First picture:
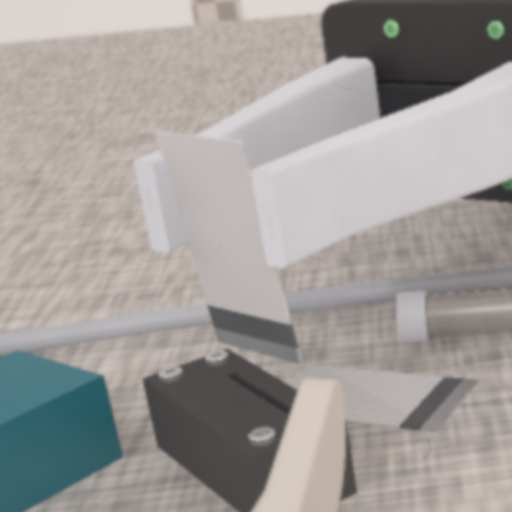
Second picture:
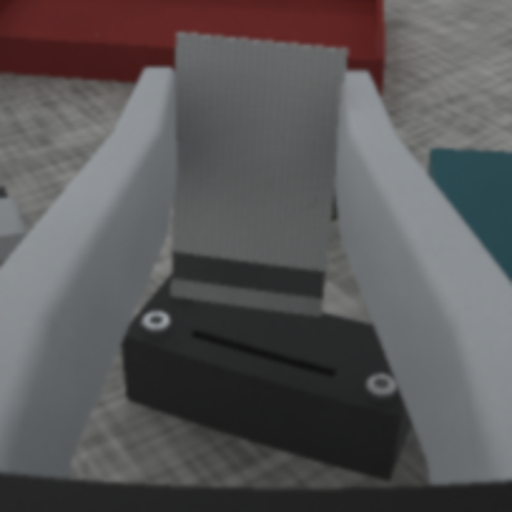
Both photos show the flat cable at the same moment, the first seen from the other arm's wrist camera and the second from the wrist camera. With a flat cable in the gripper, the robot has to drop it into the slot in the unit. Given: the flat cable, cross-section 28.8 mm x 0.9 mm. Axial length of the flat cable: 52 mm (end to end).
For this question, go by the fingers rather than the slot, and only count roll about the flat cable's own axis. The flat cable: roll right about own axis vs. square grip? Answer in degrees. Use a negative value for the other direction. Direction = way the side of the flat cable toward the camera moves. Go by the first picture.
-9

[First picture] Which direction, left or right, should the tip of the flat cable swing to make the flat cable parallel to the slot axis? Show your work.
Tip at (259, 352)
50 mm back along its center line: (199, 146)
If it were straight, that would be at (221, 140)
The difference has a component of 22.8 px left
At about 4.8 px/mm, that's 22.8 / 4.8 = 4.8 mm
Its tail end leans asin(4.8 / 50) = 6° that way, so its tip points right
Final answer: Left

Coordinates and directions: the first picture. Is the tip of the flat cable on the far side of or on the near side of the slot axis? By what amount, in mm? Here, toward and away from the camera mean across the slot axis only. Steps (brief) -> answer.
The first picture: tip at (259, 352), slot at (259, 391)
The second picture: tip at (245, 305), slot at (262, 352)
Let g be the gap along the axis, d the offset away from the first picture's camera, and s the offset to the right in the first picture
s ≈ 1.7 mm
In the first picture it looks 9.0 mm out along the axis: 0.91 g + 0.41 d = 9.0
In the second picture it looks 9.0 mm out along the axis: 0.74 g - 0.48 d - 0.48 s = 9.0
Solving: g = 11.3 mm, d = -3.1 mm
Final answer: Near side, 3.1 mm

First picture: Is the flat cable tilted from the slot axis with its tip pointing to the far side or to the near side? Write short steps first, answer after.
If it were straight, the flat cable would be seen about 67° from end-on
It's seen about 65° from end-on
Its tail end leans 67 - 65 = 2° to the near side, so its tip points to the far side
Final answer: Far side

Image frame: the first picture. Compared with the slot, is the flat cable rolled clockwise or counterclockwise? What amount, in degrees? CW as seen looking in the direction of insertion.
Counterclockwise, 13°

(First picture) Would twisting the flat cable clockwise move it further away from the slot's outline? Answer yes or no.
No
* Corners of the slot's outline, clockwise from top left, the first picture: (226, 375), (234, 372), (294, 409), (286, 412)
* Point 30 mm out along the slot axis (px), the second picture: (265, 228)
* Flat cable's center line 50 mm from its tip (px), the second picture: (260, 54)
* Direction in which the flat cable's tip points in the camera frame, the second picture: [-0.05, 0.95, 0.29]
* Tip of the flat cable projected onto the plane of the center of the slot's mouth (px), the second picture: (245, 348)
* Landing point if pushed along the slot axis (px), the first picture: (267, 395)
